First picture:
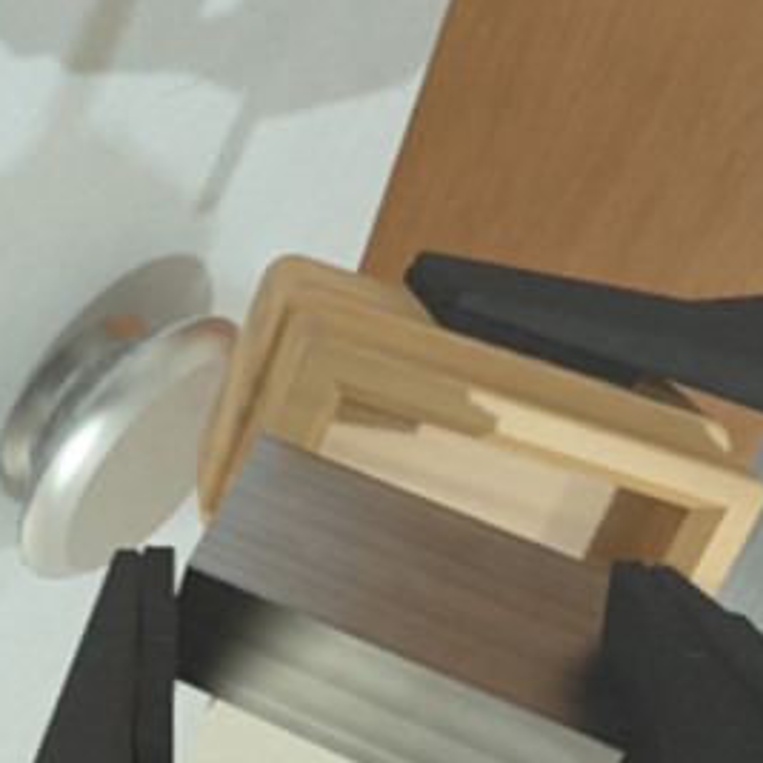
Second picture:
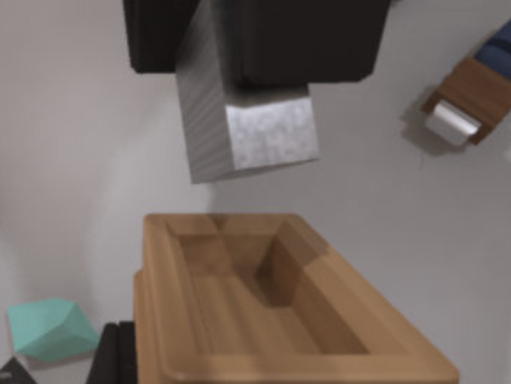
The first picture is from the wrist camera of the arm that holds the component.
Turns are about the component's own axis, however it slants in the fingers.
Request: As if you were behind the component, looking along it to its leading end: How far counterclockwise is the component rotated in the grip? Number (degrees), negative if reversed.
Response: -14
